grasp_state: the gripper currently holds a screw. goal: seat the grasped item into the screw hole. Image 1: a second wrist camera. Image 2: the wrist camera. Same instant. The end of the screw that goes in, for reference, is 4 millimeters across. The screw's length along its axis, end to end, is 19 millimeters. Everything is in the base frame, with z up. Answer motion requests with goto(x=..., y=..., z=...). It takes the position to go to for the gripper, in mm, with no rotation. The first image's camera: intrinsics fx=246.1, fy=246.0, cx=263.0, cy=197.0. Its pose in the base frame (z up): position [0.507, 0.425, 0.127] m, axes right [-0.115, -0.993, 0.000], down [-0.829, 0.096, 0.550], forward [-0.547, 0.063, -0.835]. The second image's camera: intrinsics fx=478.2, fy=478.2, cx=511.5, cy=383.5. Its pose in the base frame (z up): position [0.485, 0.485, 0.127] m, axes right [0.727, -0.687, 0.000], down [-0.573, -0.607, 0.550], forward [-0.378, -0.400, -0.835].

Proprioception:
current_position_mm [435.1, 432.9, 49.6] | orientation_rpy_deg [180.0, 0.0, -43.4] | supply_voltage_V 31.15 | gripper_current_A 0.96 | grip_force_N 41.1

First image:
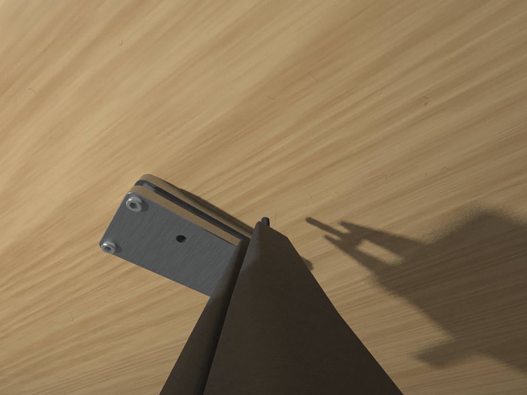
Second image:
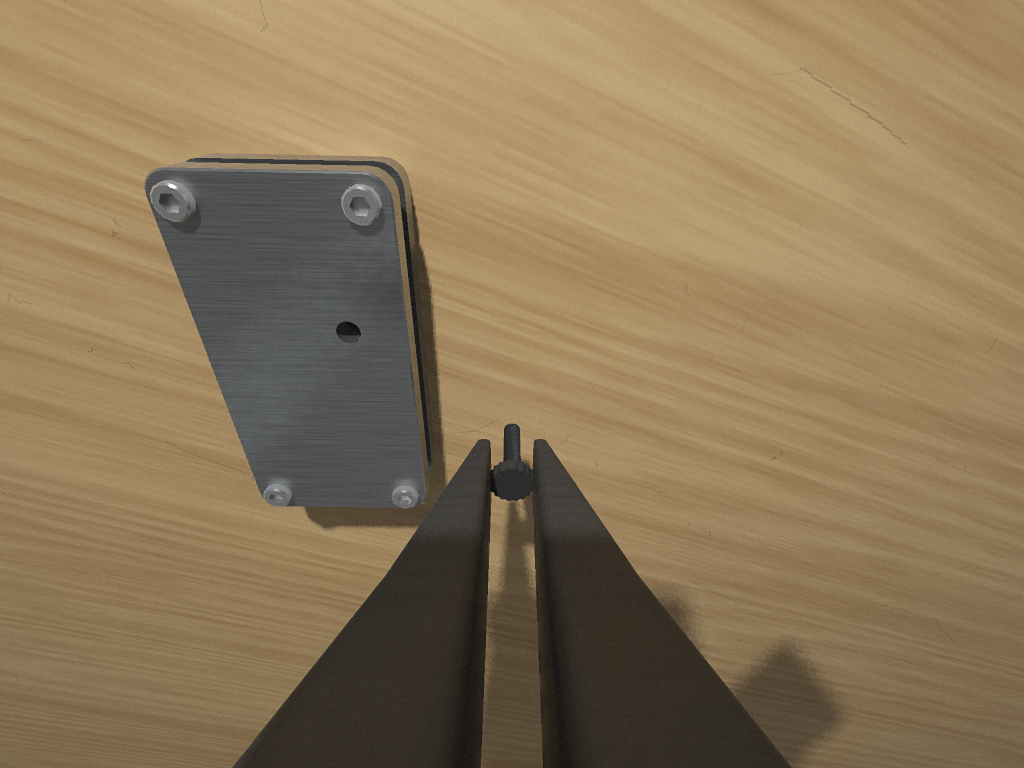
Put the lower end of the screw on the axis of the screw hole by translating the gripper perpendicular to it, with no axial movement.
goto(x=427.8, y=475.9, z=49.6)
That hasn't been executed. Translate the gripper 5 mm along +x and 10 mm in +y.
goto(x=440.1, y=442.9, z=49.6)
